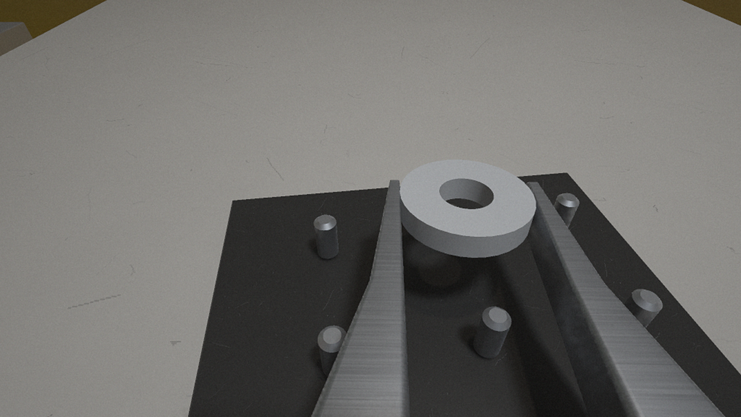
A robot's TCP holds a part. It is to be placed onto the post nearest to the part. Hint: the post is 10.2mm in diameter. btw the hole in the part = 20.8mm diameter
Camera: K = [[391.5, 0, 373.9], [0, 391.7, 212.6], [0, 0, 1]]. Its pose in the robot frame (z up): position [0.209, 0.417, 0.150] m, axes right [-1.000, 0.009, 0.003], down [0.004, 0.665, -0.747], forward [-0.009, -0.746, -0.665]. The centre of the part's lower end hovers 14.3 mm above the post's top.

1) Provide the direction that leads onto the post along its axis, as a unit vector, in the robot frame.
[0.00, 0.00, -1.00]

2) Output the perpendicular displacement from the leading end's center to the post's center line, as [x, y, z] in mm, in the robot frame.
[-0.3, -19.9, 0.0]

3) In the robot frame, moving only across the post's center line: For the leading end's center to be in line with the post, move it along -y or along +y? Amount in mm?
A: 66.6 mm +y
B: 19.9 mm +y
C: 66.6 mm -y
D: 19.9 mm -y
D

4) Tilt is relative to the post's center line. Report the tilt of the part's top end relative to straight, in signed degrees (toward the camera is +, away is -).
-3.8°

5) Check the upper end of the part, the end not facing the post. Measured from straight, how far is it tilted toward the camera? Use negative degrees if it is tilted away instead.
-3.8°

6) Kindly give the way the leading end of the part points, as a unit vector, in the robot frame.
[0.00, 0.07, -1.00]

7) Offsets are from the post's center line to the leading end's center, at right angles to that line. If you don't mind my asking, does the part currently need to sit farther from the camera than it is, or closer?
farther

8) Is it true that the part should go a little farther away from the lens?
Yes

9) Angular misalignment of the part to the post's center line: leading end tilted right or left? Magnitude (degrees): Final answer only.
1.1° right
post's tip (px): (451, 207)
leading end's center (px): (462, 213)
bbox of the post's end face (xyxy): [444, 203, 457, 212]
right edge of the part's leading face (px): (529, 224)
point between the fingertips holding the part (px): (460, 194)
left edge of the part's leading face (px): (400, 203)
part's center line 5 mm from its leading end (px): (464, 203)
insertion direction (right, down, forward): [0.00, 0.75, 0.67]
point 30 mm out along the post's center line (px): (460, 153)
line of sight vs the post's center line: 50.0°
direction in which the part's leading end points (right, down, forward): [0.00, 0.79, 0.61]
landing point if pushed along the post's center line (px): (457, 238)
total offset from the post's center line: 19.9 mm
